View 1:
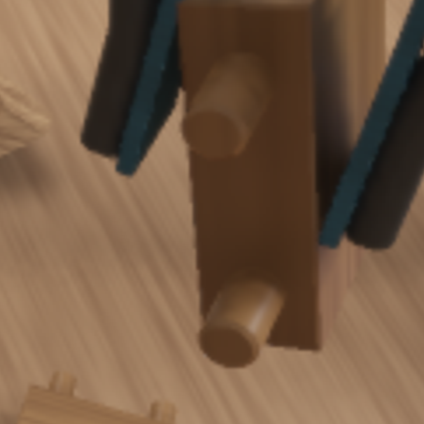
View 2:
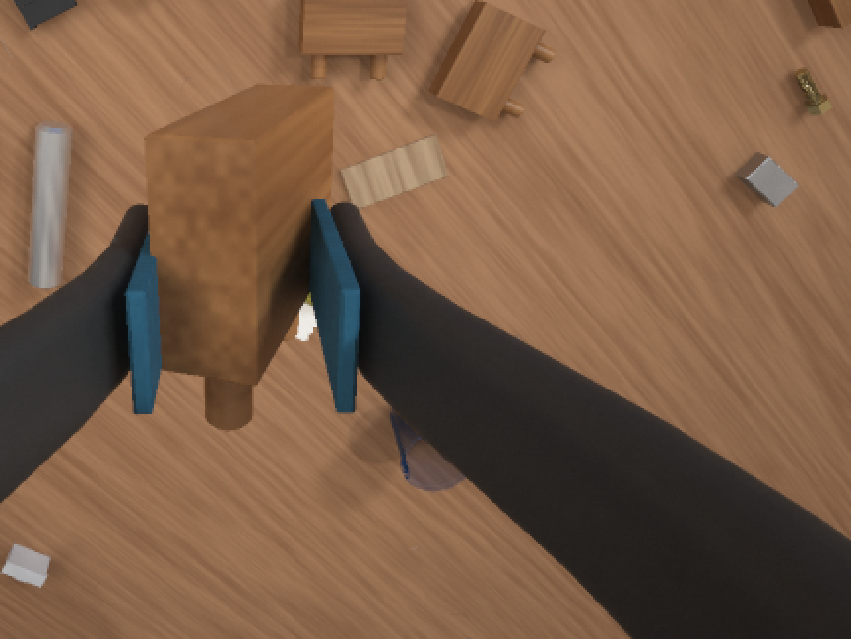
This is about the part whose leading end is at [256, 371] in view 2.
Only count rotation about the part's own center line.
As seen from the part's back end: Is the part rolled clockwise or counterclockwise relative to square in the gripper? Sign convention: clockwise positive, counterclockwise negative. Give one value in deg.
+18
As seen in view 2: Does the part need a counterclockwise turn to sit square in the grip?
yes
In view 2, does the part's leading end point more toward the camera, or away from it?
away
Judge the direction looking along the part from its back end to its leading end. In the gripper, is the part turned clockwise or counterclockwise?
clockwise
